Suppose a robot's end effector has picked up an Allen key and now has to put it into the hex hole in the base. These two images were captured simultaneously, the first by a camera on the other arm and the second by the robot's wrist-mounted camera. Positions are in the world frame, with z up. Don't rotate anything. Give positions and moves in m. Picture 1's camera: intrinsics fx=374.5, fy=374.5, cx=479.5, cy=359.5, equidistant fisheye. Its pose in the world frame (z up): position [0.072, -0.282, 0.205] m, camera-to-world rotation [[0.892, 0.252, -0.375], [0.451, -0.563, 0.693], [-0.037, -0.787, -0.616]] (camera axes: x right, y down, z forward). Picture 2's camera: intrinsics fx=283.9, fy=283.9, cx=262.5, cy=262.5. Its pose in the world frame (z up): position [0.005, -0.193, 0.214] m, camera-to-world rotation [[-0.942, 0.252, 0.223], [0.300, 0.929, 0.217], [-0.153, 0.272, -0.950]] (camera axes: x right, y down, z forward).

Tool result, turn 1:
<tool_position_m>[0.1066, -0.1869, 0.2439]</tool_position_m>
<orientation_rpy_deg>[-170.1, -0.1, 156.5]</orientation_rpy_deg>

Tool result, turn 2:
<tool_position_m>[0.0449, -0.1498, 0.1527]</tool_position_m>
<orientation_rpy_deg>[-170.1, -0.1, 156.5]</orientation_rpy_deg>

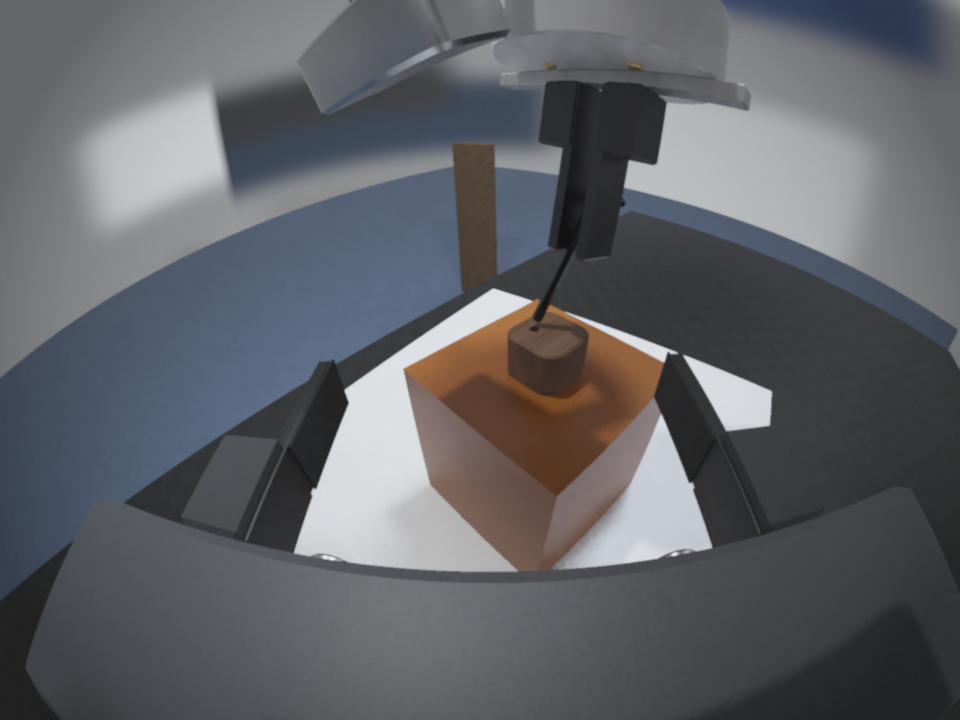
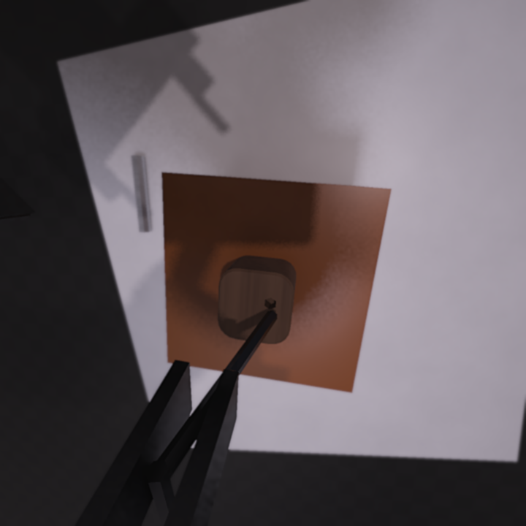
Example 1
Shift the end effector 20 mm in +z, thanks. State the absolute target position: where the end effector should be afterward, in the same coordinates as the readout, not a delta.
[0.0449, -0.1498, 0.1727]
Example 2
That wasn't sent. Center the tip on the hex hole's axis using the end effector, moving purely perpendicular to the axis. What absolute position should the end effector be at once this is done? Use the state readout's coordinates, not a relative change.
[0.0452, -0.1531, 0.1527]
